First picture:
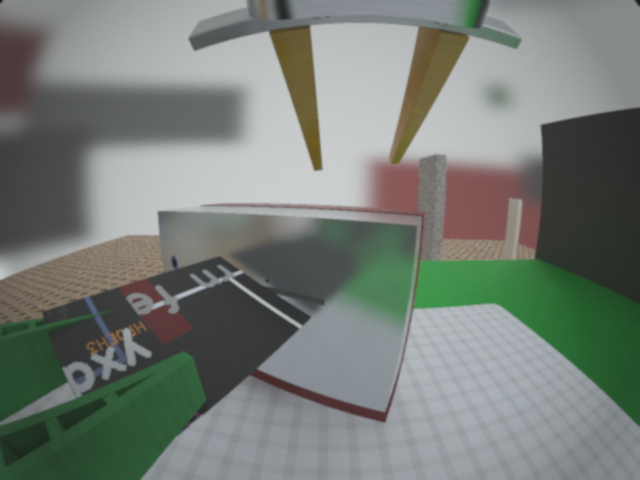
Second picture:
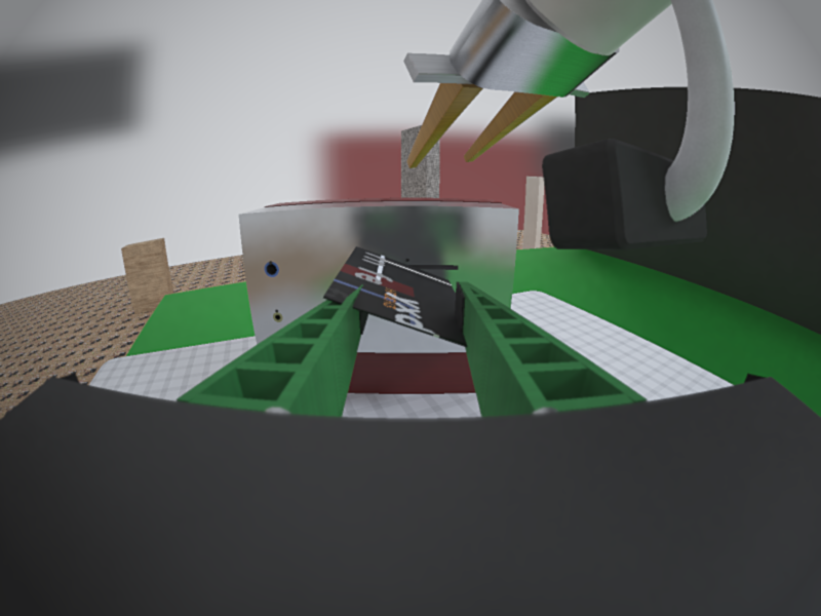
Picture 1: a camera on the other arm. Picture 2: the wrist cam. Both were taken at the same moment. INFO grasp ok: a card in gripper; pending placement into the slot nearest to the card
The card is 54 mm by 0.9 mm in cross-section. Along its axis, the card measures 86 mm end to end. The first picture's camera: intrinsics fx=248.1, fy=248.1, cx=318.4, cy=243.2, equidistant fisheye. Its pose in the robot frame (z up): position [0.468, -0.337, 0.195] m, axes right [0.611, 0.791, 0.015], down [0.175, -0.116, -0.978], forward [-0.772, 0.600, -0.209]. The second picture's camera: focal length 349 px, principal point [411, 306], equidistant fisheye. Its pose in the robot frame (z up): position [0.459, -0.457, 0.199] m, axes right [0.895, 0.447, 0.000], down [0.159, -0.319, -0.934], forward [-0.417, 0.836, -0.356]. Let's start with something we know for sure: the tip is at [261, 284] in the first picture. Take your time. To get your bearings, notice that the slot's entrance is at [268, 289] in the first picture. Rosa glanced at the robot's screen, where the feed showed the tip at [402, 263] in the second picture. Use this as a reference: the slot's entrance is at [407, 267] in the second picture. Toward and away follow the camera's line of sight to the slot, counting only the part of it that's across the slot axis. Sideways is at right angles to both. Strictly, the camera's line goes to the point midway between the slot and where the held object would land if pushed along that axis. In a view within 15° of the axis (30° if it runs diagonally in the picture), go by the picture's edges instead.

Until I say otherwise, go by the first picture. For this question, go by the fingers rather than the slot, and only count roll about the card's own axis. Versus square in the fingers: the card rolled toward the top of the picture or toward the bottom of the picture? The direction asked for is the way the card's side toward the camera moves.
down

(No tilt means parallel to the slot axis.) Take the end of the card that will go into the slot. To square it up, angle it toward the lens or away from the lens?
Toward the lens

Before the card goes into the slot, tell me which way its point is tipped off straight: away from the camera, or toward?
Away

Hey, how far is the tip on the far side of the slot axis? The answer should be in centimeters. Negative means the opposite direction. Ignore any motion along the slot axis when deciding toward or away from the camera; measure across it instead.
0.08

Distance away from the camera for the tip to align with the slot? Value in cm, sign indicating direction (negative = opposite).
-0.08

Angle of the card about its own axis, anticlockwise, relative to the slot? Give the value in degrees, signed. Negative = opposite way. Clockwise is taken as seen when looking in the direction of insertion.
-21.2
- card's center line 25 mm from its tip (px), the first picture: [222, 304]
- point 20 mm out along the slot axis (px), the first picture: [238, 305]
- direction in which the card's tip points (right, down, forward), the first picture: [0.40, -0.17, 0.90]
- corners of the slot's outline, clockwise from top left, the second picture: [357, 265], [458, 265], [458, 269], [357, 269]
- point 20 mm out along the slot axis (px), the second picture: [407, 277]
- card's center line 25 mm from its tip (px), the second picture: [403, 275]
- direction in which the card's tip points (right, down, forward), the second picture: [-0.04, -0.34, 0.94]
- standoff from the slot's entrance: 0.19 cm
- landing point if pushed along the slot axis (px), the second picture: [403, 263]
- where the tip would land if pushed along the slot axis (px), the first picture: [263, 283]

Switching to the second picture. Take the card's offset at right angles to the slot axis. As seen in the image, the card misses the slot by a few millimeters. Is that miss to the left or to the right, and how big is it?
To the left, 2.5 mm
